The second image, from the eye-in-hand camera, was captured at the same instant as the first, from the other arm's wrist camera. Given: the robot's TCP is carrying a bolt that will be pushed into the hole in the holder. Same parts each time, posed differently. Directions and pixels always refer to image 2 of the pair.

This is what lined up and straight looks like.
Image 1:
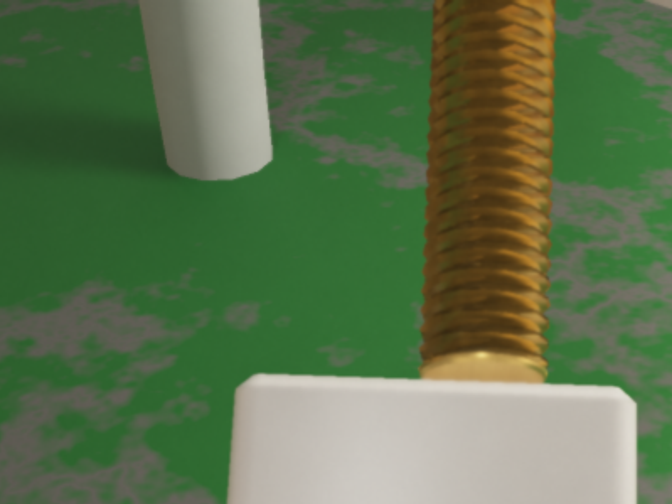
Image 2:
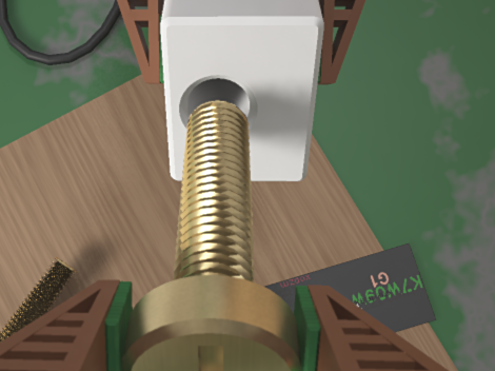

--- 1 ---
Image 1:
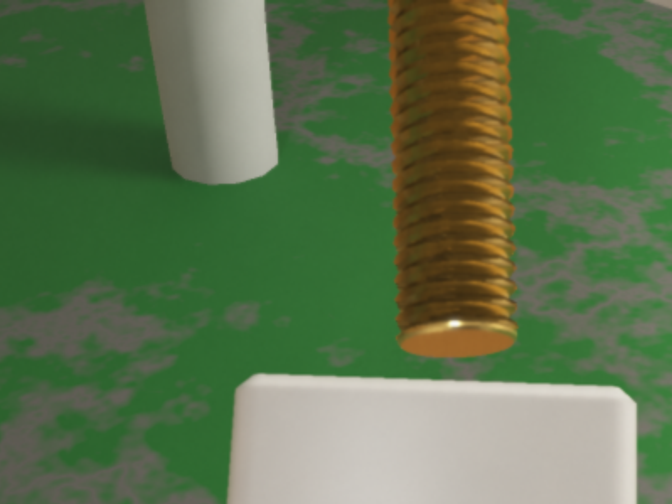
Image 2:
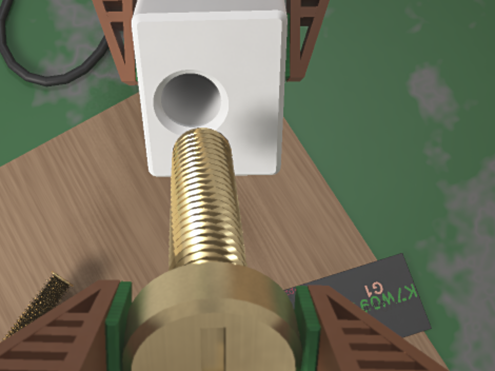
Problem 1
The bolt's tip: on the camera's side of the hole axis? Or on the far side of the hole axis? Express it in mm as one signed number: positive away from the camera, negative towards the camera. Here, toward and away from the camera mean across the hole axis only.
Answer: 6.2
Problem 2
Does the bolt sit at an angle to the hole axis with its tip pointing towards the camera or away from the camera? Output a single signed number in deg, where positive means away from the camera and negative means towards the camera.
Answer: 5
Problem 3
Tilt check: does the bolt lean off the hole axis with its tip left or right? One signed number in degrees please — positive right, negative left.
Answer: -3
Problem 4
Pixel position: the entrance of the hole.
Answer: (190,104)
